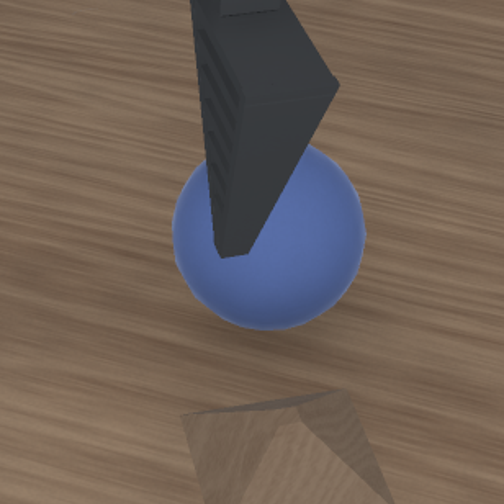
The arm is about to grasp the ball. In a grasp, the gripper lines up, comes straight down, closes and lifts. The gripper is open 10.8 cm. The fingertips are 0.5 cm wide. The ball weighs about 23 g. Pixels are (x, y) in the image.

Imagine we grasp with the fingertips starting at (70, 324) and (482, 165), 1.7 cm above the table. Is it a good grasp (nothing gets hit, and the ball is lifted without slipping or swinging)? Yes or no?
Yes
